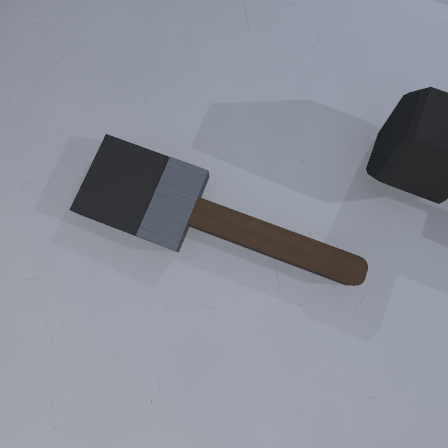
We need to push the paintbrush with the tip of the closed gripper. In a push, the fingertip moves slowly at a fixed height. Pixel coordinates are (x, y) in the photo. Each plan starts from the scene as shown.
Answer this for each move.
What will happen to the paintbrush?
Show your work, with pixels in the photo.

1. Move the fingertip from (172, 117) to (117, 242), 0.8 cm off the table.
Center of mass: (191, 211)
Looking along the push, its line passes 3.5 cm right of the center of mass.
Pushing on the right turns it counterclockwise.
Answer: It slides, and turns counterclockwise by about 35° (seen from above).

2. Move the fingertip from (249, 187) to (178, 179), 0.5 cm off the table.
Center of mass: (191, 211)
Looking along the push, its line passes 2.1 cm right of the center of mass.
Pushing on the right turns it counterclockwise.
Answer: It slides, and turns counterclockwise by about 10° (seen from above).

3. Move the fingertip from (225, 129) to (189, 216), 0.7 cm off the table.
Center of mass: (191, 211)
The line of the push goes through the center of mass.
That leaves almost no lever to turn it.
Answer: It slides along with almost no turn.
